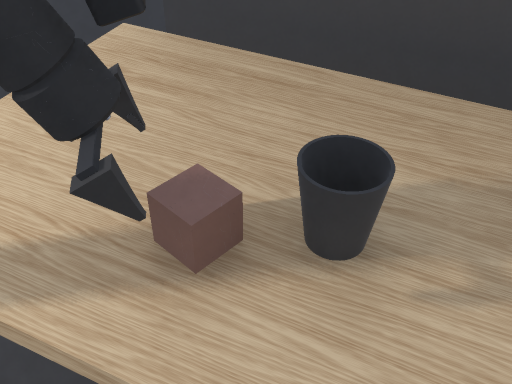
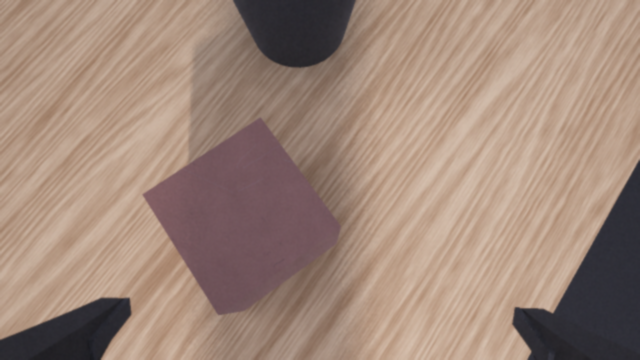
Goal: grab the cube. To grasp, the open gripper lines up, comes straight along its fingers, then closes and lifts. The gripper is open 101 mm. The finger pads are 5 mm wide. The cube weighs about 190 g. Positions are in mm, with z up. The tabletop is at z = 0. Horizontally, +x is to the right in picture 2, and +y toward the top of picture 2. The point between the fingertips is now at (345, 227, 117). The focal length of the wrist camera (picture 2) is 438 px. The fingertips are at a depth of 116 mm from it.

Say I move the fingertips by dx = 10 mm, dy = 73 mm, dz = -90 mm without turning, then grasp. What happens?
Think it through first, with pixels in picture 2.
Open fingertips: (241, 153) and (440, 157)
Their height above the table: 27 mm
Way in: a finger hits the cube at (223, 176).
Answer: A finger hits the cube on the way in.

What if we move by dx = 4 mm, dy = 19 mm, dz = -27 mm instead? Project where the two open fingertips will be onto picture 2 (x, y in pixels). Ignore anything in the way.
(183, 247) and (484, 254)

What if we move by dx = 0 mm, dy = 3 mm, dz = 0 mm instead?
(132, 293) and (511, 302)

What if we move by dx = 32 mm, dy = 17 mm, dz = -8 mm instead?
(260, 243) and (605, 252)
